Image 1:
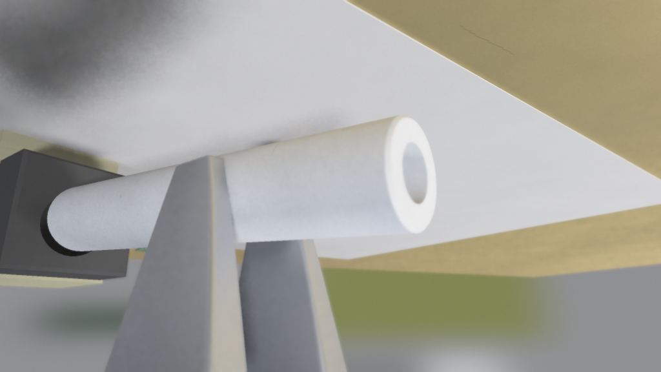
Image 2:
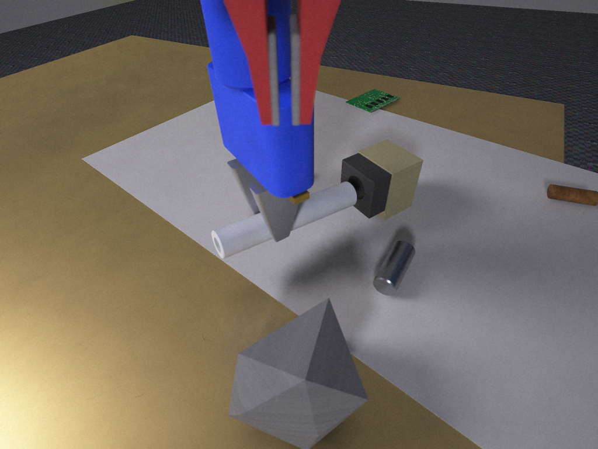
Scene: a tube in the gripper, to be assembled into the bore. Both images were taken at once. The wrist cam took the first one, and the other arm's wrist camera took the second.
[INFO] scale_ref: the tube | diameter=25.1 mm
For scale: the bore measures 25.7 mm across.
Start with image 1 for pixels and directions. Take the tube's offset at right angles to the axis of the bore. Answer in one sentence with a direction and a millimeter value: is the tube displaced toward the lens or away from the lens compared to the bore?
It is displaced 3 mm toward the lens.

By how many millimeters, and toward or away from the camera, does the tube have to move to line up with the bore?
3 mm away from the camera.

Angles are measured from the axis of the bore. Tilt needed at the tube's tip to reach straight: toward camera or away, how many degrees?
Toward, 2°

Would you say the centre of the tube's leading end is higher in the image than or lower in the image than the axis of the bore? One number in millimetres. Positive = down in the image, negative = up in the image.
-2
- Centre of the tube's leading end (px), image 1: (82, 218)
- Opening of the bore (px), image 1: (74, 224)
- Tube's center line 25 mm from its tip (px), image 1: (118, 213)
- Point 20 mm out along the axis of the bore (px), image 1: (101, 217)
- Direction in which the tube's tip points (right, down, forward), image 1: [-0.83, 0.11, 0.55]
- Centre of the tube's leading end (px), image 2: (348, 193)
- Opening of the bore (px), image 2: (356, 187)
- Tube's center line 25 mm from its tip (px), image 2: (328, 201)
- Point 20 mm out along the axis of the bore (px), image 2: (340, 194)
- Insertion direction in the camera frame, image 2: [0.83, -0.40, 0.38]
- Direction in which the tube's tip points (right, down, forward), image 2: [0.84, -0.34, 0.43]
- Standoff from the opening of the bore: 12 mm
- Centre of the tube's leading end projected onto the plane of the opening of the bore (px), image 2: (357, 189)
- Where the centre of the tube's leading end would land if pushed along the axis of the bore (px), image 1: (67, 222)
